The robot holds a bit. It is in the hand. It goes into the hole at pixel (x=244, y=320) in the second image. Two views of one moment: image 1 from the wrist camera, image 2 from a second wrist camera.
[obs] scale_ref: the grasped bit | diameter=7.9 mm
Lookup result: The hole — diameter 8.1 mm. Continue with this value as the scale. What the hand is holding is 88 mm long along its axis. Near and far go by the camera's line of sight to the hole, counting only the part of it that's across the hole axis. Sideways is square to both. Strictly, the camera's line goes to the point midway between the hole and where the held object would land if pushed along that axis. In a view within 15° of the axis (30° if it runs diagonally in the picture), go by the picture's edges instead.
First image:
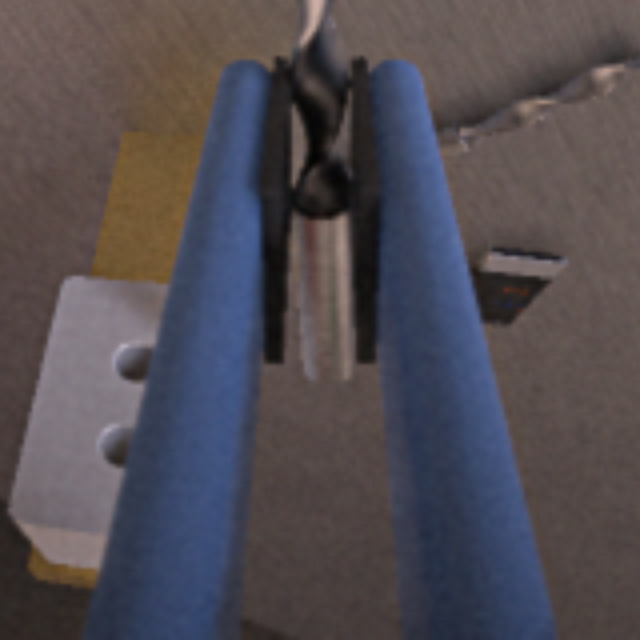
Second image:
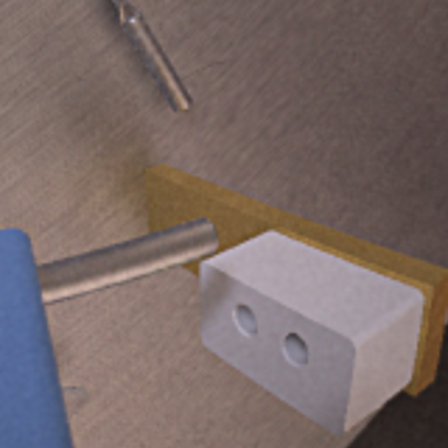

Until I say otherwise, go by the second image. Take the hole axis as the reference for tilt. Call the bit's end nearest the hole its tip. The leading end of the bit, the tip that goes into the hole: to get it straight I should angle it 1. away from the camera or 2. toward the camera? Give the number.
1
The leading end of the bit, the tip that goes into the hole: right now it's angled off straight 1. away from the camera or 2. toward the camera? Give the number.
2
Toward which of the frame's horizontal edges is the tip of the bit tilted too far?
Toward the bottom edge
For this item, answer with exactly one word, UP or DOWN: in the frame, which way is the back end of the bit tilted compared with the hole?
UP
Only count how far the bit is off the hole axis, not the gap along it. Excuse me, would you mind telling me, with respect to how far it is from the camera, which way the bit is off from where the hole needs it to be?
Too near the camera
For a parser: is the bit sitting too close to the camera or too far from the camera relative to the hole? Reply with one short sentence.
It is too close to the camera.
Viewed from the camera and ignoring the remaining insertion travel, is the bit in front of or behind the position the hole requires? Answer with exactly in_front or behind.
in_front
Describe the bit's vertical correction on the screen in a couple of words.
Move it down
